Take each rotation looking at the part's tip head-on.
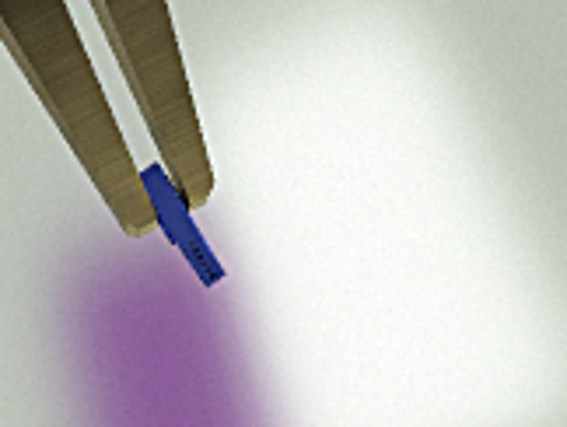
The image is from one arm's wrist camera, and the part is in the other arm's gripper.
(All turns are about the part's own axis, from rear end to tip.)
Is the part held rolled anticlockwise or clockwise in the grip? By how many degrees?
14.8° anticlockwise

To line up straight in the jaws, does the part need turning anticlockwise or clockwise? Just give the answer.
Clockwise
